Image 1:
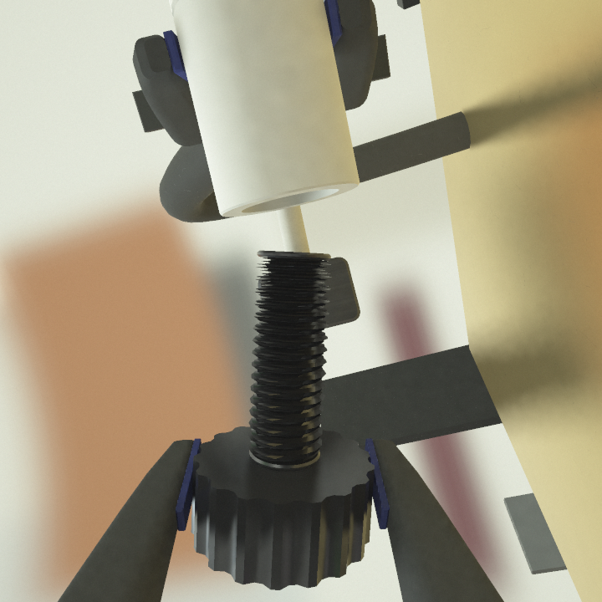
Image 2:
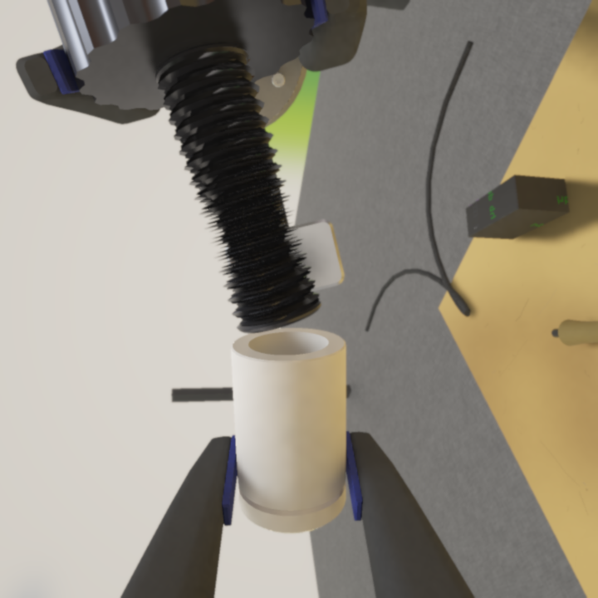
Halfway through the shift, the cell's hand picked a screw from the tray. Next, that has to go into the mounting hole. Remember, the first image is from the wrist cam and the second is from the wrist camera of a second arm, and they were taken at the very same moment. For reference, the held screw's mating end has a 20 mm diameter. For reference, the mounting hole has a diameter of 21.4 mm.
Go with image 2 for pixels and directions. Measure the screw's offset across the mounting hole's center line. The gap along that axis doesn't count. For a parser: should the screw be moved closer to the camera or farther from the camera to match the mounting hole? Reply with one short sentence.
It should be moved farther from the camera.
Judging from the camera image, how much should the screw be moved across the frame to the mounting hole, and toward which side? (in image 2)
2 mm toward the right
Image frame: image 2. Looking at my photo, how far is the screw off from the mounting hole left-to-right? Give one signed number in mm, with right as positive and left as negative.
-2 mm
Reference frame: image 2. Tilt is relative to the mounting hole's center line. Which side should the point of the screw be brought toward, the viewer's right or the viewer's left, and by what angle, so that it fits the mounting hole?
The viewer's left, 15°
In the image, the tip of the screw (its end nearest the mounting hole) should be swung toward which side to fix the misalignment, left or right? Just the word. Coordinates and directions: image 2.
left
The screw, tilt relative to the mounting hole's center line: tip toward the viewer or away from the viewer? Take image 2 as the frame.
toward
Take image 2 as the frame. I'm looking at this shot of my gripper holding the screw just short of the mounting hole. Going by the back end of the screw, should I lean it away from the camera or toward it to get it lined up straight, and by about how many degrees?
Toward the camera, 2°
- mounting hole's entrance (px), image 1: [290, 201]
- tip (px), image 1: [294, 252]
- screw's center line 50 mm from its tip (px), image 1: [285, 439]
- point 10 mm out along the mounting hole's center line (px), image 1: [300, 247]
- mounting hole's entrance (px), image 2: [288, 342]
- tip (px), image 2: [280, 318]
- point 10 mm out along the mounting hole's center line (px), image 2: [287, 305]
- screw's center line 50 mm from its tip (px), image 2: [208, 87]
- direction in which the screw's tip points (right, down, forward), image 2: [0.28, 0.94, 0.17]
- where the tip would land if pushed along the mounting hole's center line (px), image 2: [281, 365]
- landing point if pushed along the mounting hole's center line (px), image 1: [284, 209]
